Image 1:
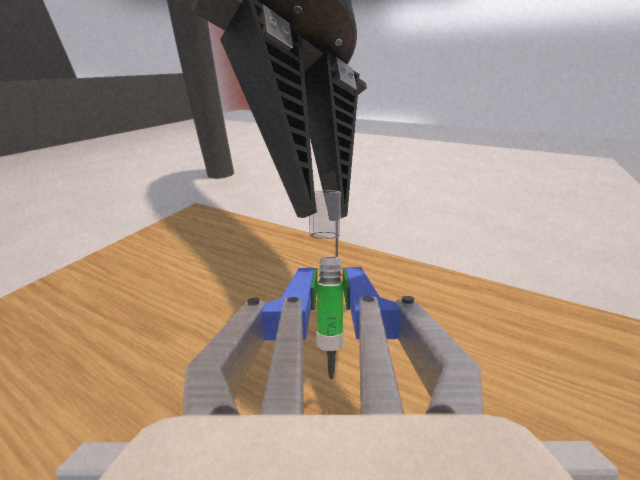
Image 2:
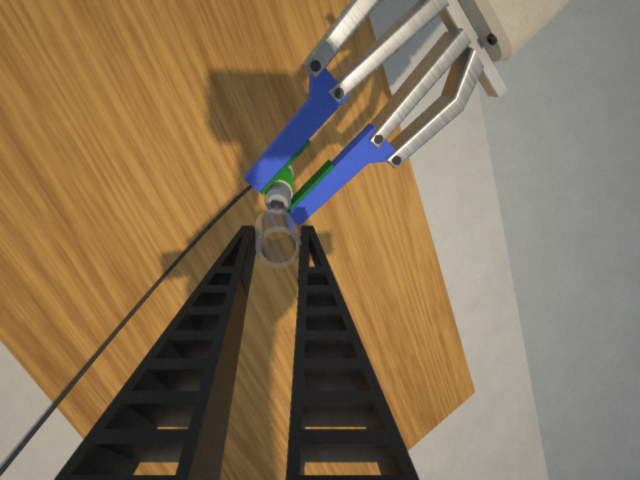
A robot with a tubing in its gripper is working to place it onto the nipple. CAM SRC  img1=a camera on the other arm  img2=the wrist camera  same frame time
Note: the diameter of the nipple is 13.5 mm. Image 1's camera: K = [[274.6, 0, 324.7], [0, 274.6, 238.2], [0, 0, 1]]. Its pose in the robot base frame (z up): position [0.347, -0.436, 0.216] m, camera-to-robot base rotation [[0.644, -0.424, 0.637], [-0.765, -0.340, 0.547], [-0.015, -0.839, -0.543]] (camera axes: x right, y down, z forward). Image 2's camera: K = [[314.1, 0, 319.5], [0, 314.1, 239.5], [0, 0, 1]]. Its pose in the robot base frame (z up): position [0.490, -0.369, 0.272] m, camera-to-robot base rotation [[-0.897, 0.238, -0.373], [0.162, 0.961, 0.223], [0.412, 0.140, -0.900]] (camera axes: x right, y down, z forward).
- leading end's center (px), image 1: (324, 235)
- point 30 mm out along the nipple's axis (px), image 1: (330, 205)
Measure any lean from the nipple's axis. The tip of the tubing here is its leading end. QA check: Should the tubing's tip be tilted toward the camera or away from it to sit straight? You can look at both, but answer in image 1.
The tip should be tilted 10° toward the camera.
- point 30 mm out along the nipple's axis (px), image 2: (274, 232)
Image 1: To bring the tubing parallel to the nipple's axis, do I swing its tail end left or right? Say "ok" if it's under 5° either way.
ok
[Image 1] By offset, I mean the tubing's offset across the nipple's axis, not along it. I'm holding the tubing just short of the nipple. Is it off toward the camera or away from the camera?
It's off away from the camera.
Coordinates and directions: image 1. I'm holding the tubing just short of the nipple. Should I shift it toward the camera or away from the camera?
I should shift it toward the camera.
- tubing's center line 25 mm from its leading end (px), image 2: (278, 247)
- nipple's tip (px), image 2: (277, 204)
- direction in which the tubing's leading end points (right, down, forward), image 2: [-0.19, -0.38, 0.91]
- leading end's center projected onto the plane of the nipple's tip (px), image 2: (276, 214)
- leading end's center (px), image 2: (274, 226)
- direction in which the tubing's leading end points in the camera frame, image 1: [0.00, 0.97, 0.25]
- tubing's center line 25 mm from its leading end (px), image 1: (324, 192)
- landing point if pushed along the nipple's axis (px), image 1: (324, 256)
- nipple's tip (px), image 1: (330, 257)
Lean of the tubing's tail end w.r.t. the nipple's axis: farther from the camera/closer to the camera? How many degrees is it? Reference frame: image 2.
closer, 8°
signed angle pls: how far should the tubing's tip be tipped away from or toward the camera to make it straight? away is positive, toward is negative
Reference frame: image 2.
-8°
